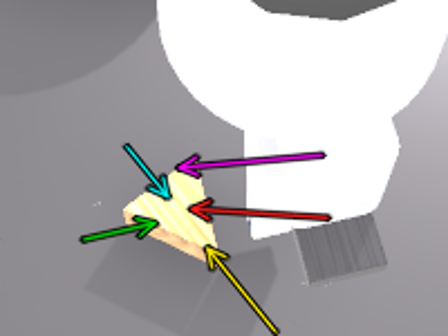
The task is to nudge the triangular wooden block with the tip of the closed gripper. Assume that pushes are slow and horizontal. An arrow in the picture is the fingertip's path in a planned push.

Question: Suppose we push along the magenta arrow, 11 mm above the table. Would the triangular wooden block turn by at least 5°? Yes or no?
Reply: Yes
